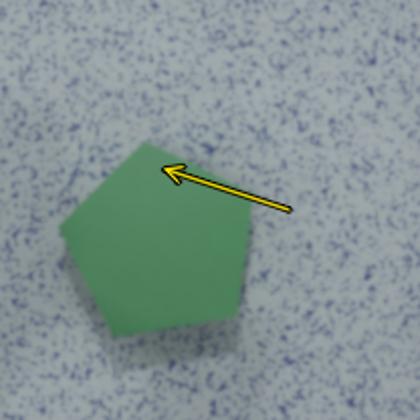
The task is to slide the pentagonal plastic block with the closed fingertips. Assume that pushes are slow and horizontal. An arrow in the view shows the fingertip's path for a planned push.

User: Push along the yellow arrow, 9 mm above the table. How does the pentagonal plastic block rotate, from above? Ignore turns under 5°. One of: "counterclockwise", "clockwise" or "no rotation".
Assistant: counterclockwise
